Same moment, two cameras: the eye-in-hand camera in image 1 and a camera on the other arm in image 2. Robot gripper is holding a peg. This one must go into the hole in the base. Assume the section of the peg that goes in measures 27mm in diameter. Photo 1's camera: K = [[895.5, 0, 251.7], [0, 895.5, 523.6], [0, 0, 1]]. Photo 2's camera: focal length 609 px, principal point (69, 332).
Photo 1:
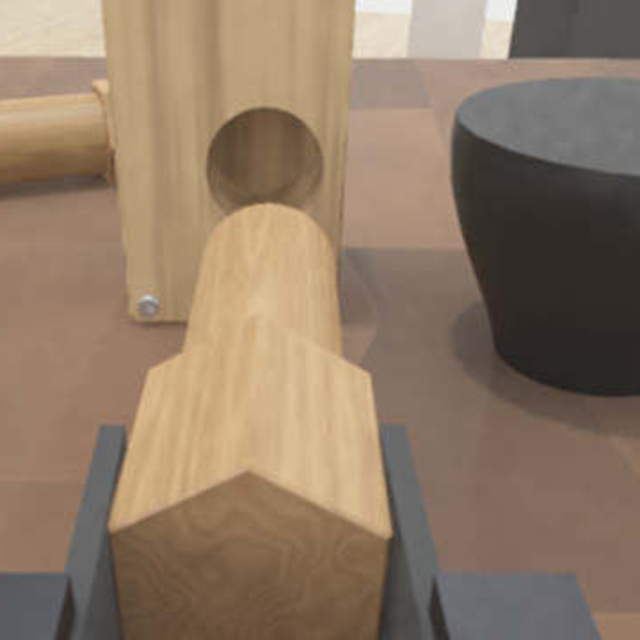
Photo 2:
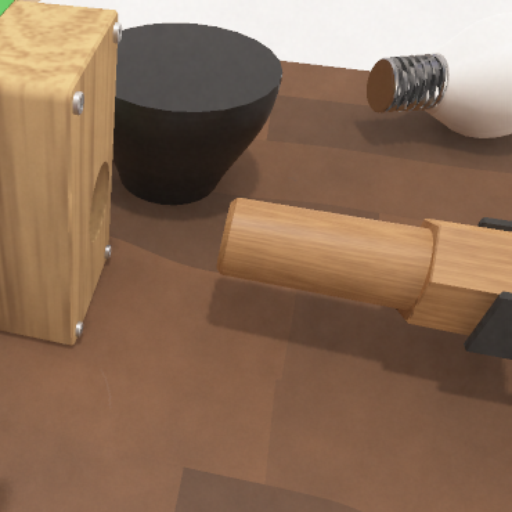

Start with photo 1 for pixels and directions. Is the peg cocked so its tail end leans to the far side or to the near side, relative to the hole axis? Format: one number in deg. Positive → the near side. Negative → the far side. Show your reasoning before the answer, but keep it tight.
Leading end at (268, 266)
50 mm back along its center line: (261, 385)
If it were straight, that would be at (272, 388)
The difference has a component of 3.9 px to the near side
At about 5.41 px/mm, that's 3.9 / 5.41 = 0.7 mm
Its tail end leans asin(0.7 / 50) = 1° that way, so its leading end points to the far side
Final answer: +1

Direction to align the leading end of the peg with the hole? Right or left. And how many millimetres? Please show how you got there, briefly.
Leading end at (268, 266), hole at (264, 170)
Gap along the axis ≈ 44.8 mm
Pushed straight in, it lands at (265, 194)
Its miss has a component of 0.3 px right
Scale that way ≈ 4.11 px/mm
Offset = 0.3 / 4.11 = 0.1 mm
Final answer: 0.1 mm left

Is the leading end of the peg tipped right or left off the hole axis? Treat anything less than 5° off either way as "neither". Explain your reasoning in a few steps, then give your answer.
Leading end at (268, 266)
50 mm back along its center line: (261, 385)
If it were straight, that would be at (272, 388)
The difference has a component of 11.3 px left
At about 6.16 px/mm, that's 11.3 / 6.16 = 1.8 mm
Its tail end leans asin(1.8 / 50) = 2° that way, so its leading end points right
Final answer: neither

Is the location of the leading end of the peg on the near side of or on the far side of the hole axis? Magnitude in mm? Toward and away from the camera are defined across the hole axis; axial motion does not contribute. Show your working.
Photo 1: leading end at (268, 266), hole at (264, 170)
Photo 2: leading end at (223, 235), hole at (99, 202)
Let g be the gap along the axis, d the offset away from photo 1's camera, and s the offset to the right in photo 1
s ≈ 0.1 mm
In photo 1 it looks 18.5 mm out along the axis: 0.29 g + 0.96 d = 18.5
In photo 2 it looks 44.7 mm out along the axis: 0.98 g + 0.12 d + 0.14 s = 44.7
Solving: g = 44.9 mm, d = 5.7 mm
Final answer: 5.7 mm to the far side
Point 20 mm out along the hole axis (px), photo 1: (265, 198)
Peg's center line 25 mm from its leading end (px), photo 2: (297, 248)
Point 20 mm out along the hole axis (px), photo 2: (154, 211)
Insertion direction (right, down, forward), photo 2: [-0.96, -0.20, 0.19]
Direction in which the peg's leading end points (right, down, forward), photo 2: [-0.95, -0.22, 0.23]
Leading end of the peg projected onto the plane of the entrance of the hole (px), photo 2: (99, 214)
